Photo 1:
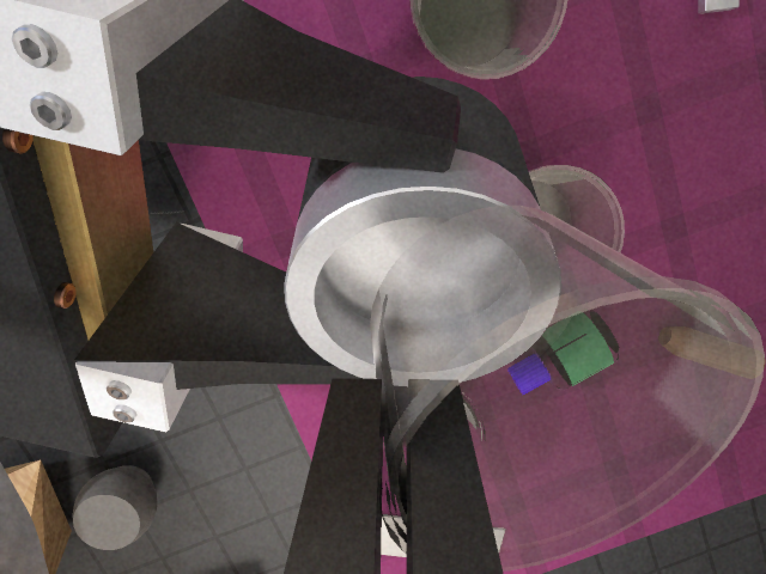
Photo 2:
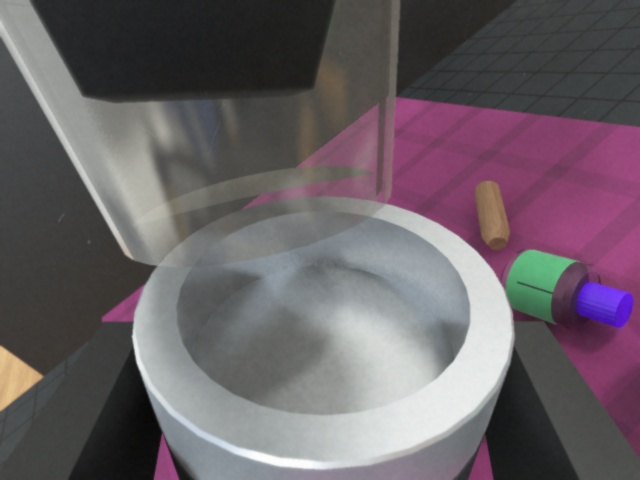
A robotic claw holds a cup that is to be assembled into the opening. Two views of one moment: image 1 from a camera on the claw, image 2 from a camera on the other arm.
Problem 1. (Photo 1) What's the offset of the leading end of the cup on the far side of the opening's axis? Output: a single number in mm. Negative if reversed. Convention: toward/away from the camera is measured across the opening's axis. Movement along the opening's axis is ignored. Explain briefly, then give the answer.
Photo 1: leading end at (480, 308), opening at (421, 304)
Photo 2: leading end at (258, 207), opening at (323, 288)
Let g be the gap along the axis, d the offset away from photo 1's camera, and s the offset to the right in photo 1
s ≈ 9.7 mm
In photo 1 it looks 0.9 mm out along the axis: 0.7 g + 0.71 d - 0.05 s = 0.9
In photo 2 it looks -8.8 mm across the axis (right is positive): 0.95 d - 0.32 s = -8.8
Solving: g = 8.1 mm, d = -6.0 mm
Answer: -6.0
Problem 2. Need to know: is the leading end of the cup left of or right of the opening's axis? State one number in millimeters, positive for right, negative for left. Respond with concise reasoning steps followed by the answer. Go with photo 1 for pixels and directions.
Leading end at (480, 308), opening at (421, 304)
Gap along the axis ≈ 8.0 mm
Pushed straight in, it lands at (475, 274)
Its miss has a component of 56.6 px right
Scale that way ≈ 5.85 px/mm
Offset = 56.6 / 5.85 = 9.7 mm
Answer: 9.7
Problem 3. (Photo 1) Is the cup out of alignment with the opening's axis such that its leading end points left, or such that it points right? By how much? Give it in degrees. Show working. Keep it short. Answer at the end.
Leading end at (480, 308)
20 mm back along its center line: (541, 399)
If it were straight, that would be at (497, 416)
The difference has a component of 44.6 px right
At about 7.84 px/mm, that's 44.6 / 7.84 = 5.7 mm
Its tail end leans asin(5.7 / 20) = 17° that way, so its leading end points left
Answer: Left, 17°
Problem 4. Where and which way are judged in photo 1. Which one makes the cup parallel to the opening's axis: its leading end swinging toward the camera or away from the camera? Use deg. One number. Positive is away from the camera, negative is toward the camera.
-5
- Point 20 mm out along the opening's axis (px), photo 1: (426, 398)
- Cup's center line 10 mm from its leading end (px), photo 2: (241, 133)
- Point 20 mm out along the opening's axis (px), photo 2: (323, 149)
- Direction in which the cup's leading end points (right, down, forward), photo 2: [0.17, 0.92, 0.37]
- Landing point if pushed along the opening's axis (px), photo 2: (263, 254)
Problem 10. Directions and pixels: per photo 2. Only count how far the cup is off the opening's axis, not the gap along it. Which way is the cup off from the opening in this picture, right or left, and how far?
Left, 8.1 mm
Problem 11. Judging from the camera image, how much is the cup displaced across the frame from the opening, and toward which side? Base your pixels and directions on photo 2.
8.1 mm toward the left
